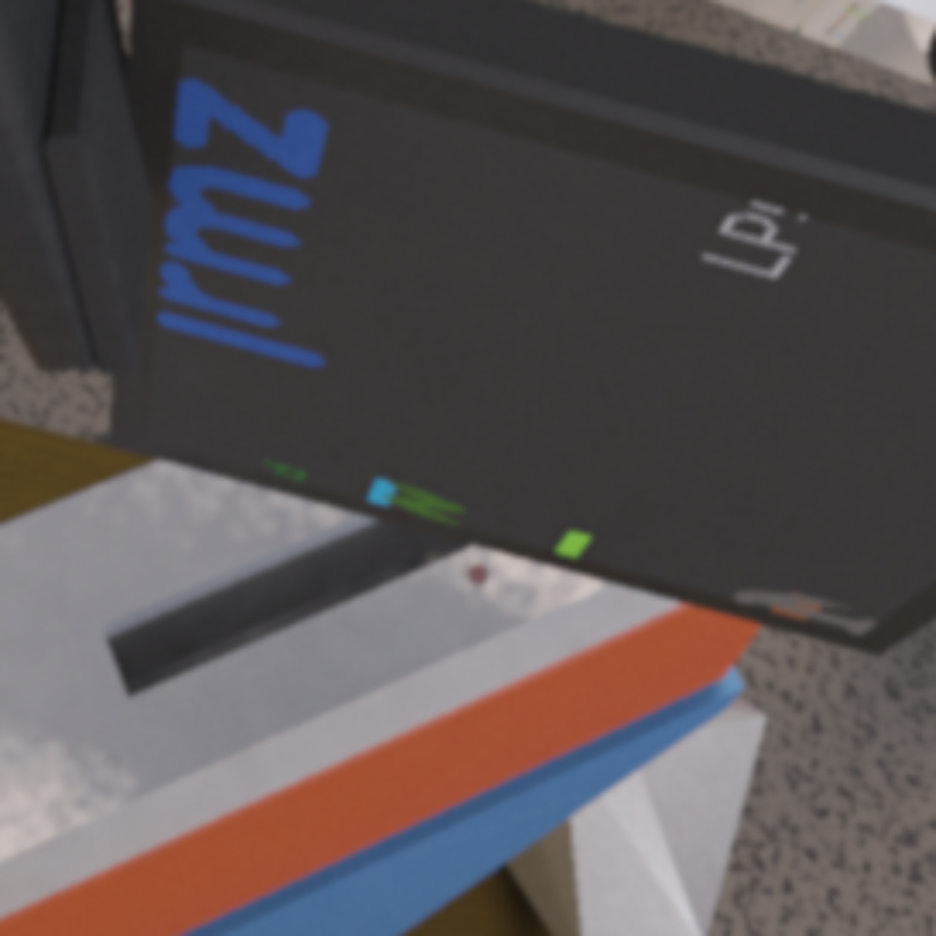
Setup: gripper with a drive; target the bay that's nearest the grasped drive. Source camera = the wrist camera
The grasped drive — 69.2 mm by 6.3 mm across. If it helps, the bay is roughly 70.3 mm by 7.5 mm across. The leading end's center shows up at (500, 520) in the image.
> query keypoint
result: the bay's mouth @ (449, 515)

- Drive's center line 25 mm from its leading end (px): (564, 419)
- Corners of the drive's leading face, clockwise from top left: (135, 394), (872, 595), (867, 648), (119, 443)
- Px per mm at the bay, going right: 10.1
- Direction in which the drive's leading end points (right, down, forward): [-0.15, 0.47, 0.87]
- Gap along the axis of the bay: 20.1 mm
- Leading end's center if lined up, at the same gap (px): (462, 442)
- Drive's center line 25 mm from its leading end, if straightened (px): (526, 414)
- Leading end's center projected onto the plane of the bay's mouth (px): (483, 587)

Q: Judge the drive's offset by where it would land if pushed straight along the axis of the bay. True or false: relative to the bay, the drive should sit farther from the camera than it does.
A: True

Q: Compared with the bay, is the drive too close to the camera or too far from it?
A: Too close

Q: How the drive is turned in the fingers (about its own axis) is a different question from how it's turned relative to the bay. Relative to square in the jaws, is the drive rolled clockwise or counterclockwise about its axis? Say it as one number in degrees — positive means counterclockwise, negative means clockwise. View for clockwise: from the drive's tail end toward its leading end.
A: -15.0

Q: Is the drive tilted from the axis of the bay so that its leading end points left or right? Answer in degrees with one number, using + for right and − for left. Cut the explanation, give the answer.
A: -6.7

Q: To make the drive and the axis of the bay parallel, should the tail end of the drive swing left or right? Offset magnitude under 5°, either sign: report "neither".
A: Left

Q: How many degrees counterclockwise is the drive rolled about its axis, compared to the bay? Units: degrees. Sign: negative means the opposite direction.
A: -37.6

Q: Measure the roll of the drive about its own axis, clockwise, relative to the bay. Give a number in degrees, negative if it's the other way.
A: 37.6
